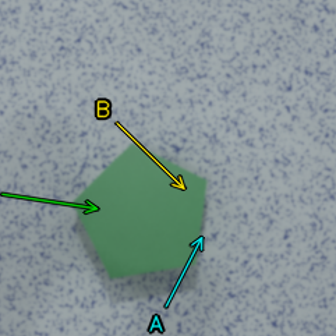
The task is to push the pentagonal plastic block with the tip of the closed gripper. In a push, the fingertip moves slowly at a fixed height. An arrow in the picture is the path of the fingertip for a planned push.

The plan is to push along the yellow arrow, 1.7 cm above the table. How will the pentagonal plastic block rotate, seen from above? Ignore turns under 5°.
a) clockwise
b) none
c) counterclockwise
a
